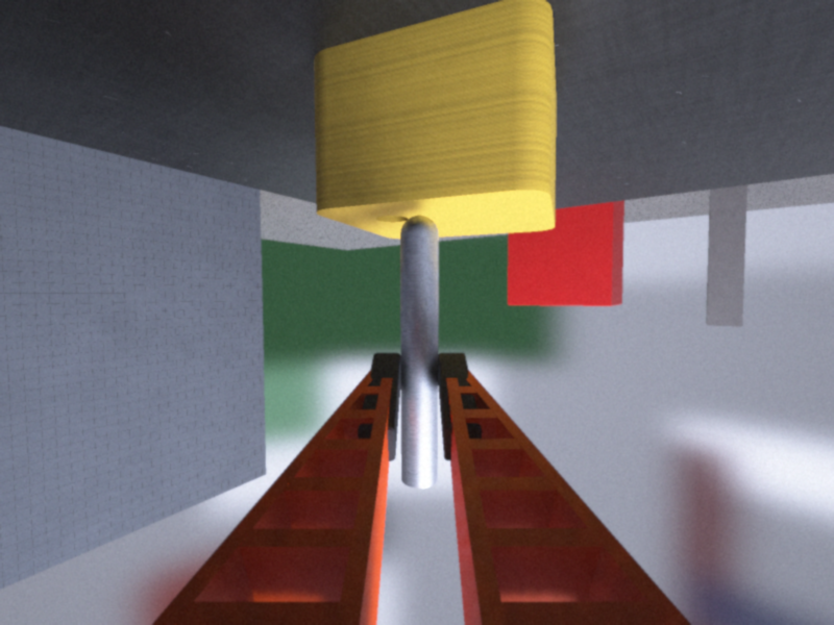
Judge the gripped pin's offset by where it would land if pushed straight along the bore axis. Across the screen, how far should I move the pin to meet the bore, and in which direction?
10 mm to the left
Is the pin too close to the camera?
Yes.
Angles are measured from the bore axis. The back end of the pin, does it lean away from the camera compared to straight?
Yes
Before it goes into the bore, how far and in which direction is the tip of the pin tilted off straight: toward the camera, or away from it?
2° toward the camera
